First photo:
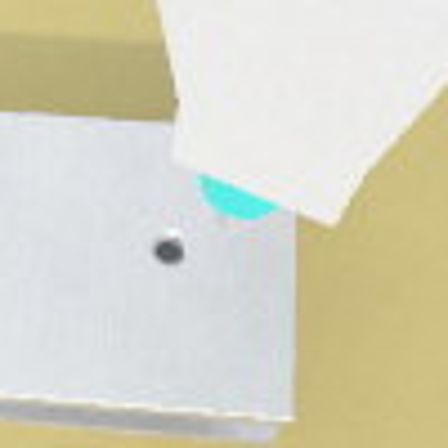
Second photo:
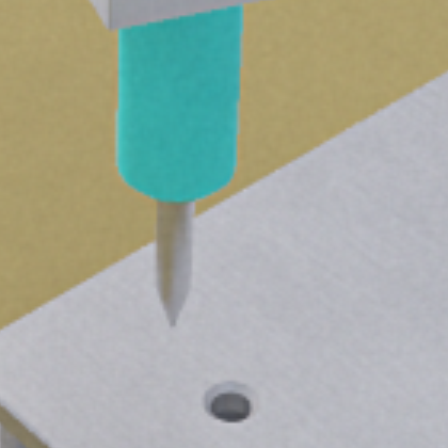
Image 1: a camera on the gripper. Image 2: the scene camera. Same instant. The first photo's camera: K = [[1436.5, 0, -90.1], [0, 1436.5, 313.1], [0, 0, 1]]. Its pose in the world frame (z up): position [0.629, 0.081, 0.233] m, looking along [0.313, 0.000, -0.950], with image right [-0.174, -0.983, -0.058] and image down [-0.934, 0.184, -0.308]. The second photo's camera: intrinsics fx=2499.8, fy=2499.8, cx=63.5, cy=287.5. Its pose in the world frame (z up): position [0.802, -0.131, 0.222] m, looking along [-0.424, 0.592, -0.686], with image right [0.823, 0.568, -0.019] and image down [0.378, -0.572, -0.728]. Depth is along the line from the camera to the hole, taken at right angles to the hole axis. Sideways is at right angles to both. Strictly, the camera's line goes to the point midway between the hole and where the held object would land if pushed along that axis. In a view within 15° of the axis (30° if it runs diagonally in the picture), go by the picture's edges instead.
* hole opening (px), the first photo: (170, 247)
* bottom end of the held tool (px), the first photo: (225, 234)
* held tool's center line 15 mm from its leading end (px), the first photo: (238, 197)
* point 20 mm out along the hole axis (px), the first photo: (185, 198)
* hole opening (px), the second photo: (231, 401)
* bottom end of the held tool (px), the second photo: (172, 325)
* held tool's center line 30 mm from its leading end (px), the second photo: (178, 104)
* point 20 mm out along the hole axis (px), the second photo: (236, 272)
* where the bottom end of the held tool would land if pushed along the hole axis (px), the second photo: (170, 415)
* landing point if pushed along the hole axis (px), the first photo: (211, 267)

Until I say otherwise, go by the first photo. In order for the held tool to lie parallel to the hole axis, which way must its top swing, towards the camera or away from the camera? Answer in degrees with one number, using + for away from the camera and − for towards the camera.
2

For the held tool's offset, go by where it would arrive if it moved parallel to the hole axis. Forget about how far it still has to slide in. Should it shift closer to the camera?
No

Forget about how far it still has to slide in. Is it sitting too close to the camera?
Yes

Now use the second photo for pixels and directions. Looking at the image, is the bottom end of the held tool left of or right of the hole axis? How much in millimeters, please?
left, 6.8 mm

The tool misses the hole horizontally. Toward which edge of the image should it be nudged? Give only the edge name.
right
